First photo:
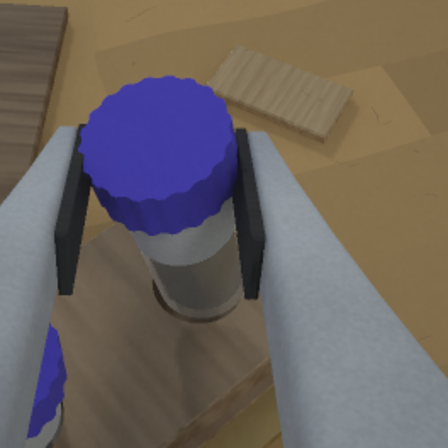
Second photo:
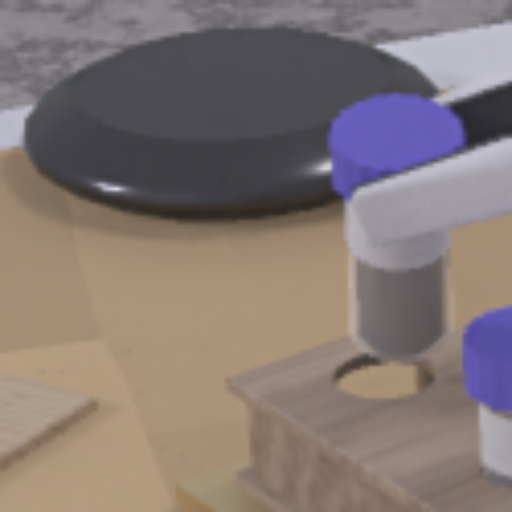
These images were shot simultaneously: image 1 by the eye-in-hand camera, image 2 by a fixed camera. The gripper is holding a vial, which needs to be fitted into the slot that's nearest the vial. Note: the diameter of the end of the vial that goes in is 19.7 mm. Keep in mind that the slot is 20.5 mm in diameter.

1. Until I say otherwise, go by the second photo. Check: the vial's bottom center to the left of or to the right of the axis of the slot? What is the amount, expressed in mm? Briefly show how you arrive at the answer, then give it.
Bottom at (401, 334), slot at (385, 374)
Gap along the axis ≈ 8.4 mm
Pushed straight in, it lands at (403, 372)
Its miss has a component of 18.5 px to the right
Scale that way ≈ 5.1 px/mm
Offset = 18.5 / 5.1 = 3.6 mm
=> Right, 3.6 mm
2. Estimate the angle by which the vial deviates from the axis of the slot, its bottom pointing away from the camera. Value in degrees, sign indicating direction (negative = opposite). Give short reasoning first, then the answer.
If it were straight, the vial would be seen about 64° from end-on
It's seen about 50° from end-on
Its top leans 64 - 50 = 14° nearer to the camera, so its bottom points further from the camera
=> 14
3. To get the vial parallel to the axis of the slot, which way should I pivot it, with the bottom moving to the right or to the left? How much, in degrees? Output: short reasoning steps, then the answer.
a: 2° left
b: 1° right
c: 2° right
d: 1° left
Bottom at (401, 334)
30 mm back along its center line: (398, 213)
If it were straight, that would be at (392, 195)
The difference has a component of 4.8 px to the right
At about 5.28 px/mm, that's 4.8 / 5.28 = 0.9 mm
Its top leans asin(0.9 / 30) = 2° that way, so its bottom points to the left
=> c
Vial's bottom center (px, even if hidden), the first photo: (204, 276)
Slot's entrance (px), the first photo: (197, 282)
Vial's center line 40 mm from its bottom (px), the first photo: (165, 167)
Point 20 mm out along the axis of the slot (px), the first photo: (203, 231)
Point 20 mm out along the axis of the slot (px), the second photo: (379, 283)
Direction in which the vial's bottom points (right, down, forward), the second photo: [-0.04, 0.76, 0.65]
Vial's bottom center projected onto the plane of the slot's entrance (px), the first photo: (202, 296)
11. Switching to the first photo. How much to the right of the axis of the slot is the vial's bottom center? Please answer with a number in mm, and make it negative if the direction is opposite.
1.3
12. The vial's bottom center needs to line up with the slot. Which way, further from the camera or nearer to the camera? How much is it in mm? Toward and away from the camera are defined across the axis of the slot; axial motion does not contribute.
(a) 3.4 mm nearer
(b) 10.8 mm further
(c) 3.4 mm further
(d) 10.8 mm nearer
c
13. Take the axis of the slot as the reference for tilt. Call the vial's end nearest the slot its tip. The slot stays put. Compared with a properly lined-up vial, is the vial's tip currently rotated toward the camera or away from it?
The tip is rotated 5° away from the camera.
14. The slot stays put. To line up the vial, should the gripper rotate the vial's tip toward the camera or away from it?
Rotate the tip 5° toward the camera.
